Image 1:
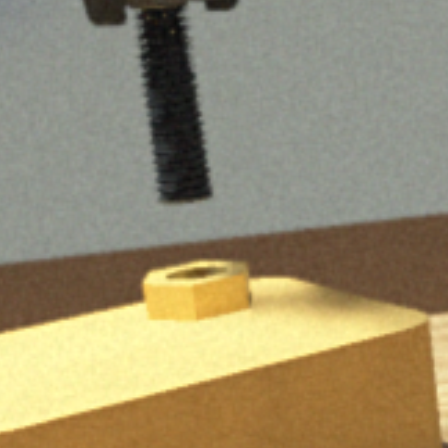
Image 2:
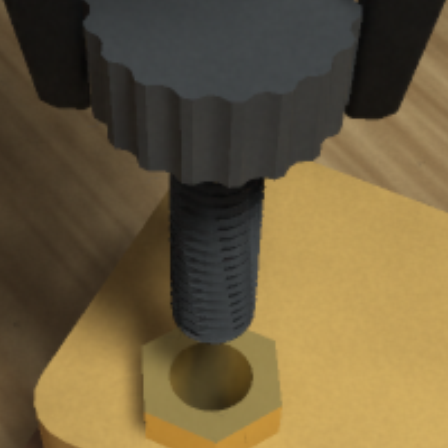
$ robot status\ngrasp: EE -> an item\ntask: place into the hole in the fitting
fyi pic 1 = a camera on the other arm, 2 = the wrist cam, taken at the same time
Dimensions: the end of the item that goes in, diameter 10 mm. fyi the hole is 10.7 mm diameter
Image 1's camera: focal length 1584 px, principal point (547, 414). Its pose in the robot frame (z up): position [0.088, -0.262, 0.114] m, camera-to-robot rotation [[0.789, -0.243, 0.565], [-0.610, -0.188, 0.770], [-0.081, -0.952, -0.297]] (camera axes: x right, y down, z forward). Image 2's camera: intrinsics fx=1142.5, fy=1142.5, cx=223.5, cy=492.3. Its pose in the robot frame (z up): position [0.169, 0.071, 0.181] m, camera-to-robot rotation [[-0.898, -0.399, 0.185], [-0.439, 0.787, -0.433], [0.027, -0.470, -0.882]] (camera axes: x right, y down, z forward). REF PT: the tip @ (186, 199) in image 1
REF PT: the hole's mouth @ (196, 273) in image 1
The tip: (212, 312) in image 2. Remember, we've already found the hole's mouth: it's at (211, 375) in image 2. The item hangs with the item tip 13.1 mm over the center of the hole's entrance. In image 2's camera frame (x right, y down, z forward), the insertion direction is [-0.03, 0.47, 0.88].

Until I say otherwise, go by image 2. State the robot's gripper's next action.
It's lined up and straight, so slide it straight in.
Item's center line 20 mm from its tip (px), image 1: (169, 82)
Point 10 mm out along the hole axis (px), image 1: (187, 216)
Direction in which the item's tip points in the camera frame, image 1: [0.07, 0.95, 0.30]
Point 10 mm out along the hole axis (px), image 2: (212, 329)
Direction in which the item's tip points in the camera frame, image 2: [-0.03, 0.48, 0.88]
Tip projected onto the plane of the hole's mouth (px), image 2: (211, 374)
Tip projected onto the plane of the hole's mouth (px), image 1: (197, 273)
